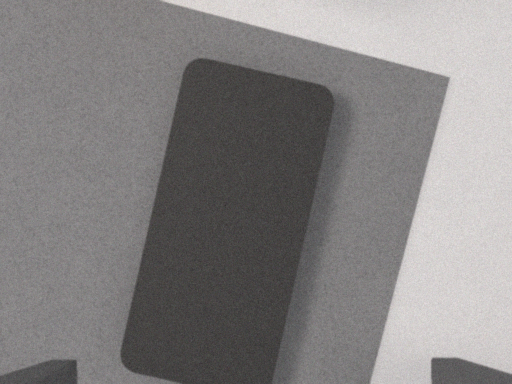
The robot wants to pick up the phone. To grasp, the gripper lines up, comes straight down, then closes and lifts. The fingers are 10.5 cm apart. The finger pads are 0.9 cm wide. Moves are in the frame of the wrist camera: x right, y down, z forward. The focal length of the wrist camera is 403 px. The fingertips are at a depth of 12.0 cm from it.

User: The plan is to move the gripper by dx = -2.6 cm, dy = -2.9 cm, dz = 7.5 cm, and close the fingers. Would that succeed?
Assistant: No.
